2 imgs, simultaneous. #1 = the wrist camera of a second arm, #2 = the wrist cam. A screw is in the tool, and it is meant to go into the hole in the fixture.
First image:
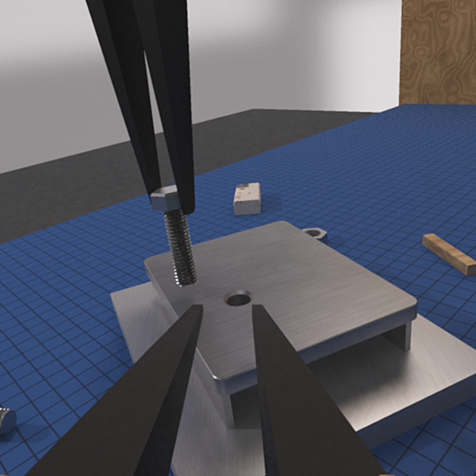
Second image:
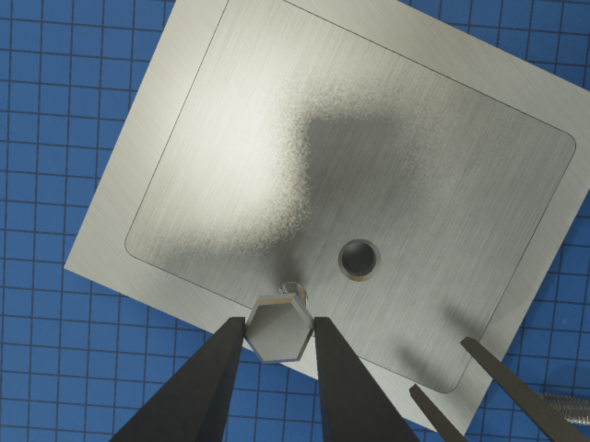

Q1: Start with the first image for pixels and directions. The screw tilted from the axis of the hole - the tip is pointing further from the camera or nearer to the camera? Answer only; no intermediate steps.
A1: Nearer
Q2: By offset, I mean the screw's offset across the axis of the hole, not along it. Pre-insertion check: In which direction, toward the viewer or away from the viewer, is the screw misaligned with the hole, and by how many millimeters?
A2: Away from the viewer, 9.4 mm
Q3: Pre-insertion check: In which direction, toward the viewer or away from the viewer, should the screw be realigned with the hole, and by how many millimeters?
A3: Toward the viewer, 9.4 mm
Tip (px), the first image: (187, 282)
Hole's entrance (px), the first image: (238, 297)
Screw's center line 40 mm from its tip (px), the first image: (171, 199)
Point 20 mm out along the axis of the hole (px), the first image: (233, 258)
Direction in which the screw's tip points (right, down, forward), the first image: [0.14, 0.94, 0.32]
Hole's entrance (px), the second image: (359, 260)
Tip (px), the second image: (291, 297)
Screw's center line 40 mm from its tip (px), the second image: (279, 327)
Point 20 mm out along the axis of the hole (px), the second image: (366, 272)
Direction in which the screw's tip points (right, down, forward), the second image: [0.07, -0.07, 0.99]
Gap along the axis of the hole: 6.8 mm
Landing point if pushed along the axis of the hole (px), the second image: (291, 292)
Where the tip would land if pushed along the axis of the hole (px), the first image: (189, 295)
